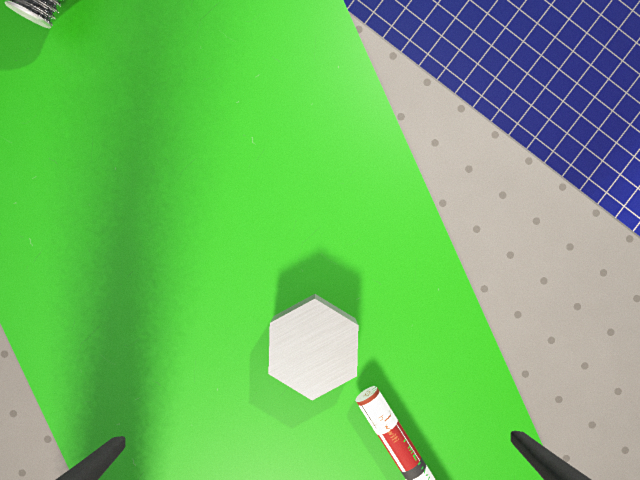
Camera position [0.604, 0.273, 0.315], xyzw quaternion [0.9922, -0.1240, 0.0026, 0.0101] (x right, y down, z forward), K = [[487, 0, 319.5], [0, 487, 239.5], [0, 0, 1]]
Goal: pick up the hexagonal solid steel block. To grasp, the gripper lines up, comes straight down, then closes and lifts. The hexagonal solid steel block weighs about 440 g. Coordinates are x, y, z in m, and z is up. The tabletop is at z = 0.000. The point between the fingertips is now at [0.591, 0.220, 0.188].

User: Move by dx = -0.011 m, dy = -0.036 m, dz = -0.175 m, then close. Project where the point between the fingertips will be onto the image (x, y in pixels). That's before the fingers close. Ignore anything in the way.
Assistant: [314, 379]

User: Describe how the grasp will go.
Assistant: It slips out as the fingers close.
